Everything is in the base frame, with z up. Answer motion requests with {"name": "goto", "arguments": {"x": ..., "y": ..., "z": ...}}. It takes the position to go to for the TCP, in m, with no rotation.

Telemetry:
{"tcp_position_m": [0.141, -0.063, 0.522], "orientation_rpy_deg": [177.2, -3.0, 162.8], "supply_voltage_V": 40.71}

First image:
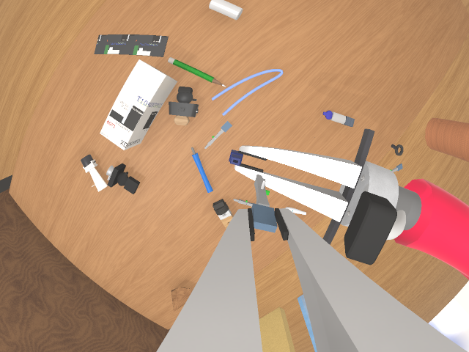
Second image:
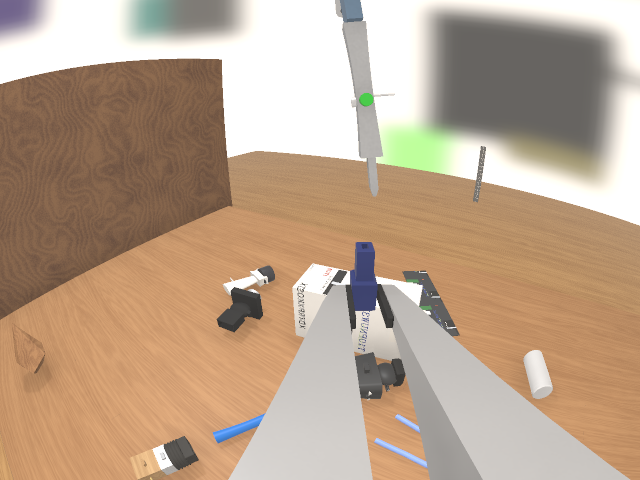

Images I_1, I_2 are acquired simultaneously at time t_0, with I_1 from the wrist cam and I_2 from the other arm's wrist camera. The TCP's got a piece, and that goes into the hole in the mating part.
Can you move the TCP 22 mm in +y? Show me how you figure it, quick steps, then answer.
Now at [0.141, -0.063, 0.522]
Move by [0.000, 0.022, 0.000]
x: 0.141 + 0.000 = 0.141
y: -0.063 + 0.022 = -0.041
z: 0.522 + 0.000 = 0.522
Answer: {"name": "goto", "arguments": {"x": 0.141, "y": -0.041, "z": 0.522}}
